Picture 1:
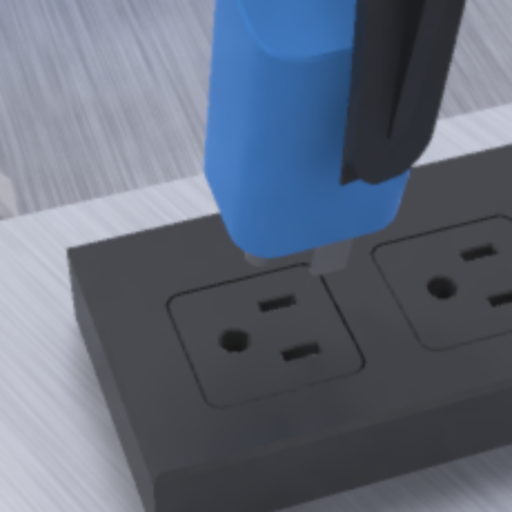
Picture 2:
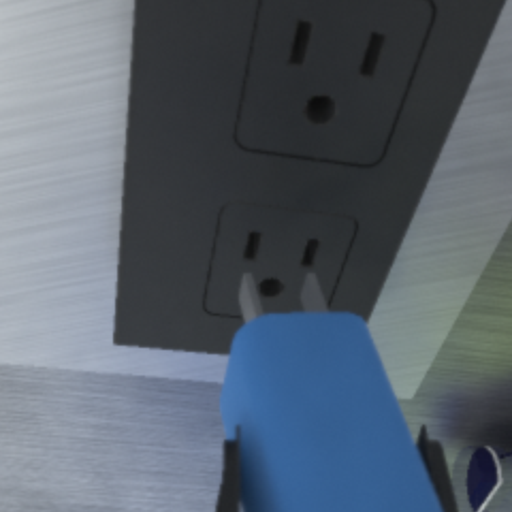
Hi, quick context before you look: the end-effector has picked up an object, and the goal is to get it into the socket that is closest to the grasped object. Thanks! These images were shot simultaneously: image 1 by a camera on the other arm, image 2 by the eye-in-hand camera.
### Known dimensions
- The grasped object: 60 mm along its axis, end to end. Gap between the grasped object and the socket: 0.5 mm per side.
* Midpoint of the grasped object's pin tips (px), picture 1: x=288, y=249
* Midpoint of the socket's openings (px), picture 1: x=264, y=332
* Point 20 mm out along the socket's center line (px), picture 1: x=269, y=258
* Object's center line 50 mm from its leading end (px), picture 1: x=328, y=34
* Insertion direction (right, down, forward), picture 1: [0.00, 0.53, 0.85]
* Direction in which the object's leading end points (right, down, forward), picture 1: [-0.04, 0.39, 0.92]
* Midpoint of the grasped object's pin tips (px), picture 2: x=270, y=303
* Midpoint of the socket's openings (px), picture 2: x=276, y=268
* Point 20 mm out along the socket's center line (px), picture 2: x=283, y=333
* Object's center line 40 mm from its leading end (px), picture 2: x=321, y=468
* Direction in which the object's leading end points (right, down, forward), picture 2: [-0.19, -0.79, 0.58]
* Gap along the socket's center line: 17.2 mm
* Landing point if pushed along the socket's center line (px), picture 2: x=265, y=248
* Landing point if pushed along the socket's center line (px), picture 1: x=282, y=313

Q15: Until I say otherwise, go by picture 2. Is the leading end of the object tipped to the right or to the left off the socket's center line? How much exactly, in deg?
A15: Left, 8°

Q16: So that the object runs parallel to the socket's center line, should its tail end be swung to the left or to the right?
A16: Left

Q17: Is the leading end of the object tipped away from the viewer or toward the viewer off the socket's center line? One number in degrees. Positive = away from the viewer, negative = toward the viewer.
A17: -3

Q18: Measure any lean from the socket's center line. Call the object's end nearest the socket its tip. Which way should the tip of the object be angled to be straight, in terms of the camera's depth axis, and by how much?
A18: Away from the camera, 3°

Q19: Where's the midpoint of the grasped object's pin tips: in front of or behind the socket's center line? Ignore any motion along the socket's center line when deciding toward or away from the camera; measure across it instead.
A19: In front

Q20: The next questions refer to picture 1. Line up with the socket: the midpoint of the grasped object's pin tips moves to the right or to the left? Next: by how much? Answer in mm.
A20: Left, 3.2 mm

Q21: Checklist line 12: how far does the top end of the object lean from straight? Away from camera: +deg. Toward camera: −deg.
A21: -8°

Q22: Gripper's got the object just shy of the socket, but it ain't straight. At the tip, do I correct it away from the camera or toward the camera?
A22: Toward
